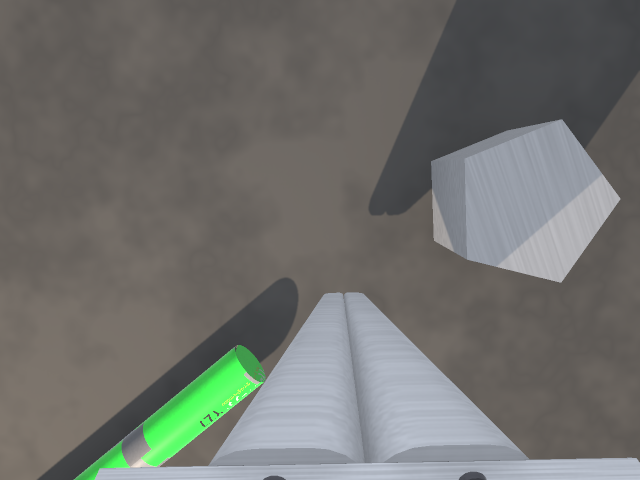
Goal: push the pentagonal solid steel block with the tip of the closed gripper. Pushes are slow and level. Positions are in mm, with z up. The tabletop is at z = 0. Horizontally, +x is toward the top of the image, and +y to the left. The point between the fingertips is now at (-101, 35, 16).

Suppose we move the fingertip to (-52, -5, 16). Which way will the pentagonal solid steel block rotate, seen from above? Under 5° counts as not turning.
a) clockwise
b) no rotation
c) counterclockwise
a

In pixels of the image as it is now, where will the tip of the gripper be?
(469, 148)

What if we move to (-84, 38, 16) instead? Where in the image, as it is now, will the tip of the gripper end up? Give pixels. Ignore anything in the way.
(332, 247)

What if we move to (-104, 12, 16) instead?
(412, 307)
